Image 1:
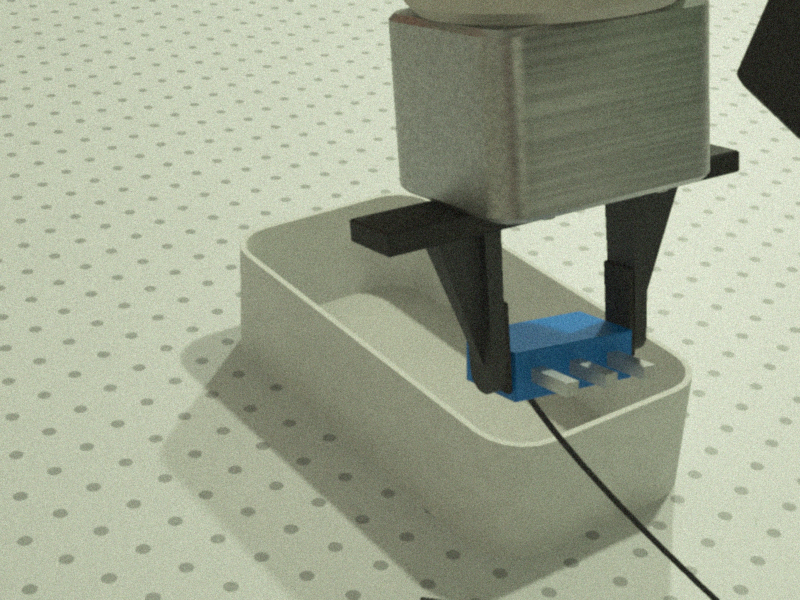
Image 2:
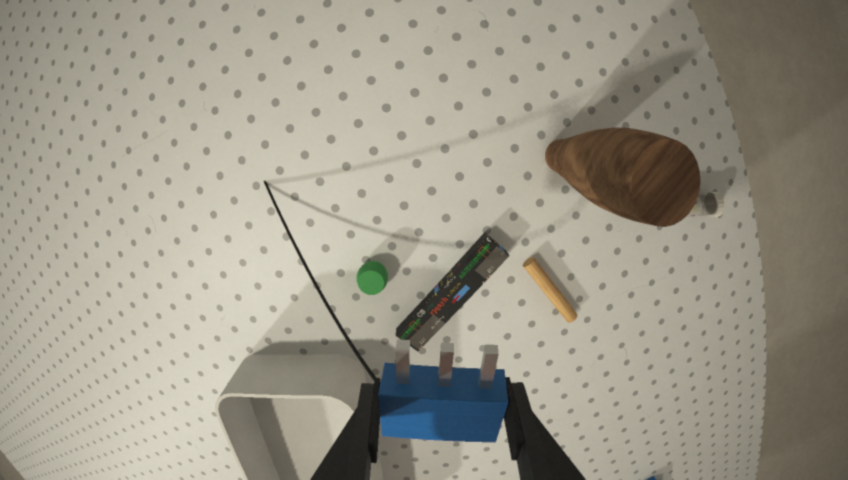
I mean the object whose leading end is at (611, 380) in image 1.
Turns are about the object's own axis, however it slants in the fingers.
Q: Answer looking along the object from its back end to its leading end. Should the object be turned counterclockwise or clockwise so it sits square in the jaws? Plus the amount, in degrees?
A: 5° clockwise
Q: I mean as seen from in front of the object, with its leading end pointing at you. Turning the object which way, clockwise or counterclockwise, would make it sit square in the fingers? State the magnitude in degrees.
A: 5° counterclockwise
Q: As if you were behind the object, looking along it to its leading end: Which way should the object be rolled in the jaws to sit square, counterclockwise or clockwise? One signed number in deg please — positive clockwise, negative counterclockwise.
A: 5
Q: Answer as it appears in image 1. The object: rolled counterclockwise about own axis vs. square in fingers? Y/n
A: no
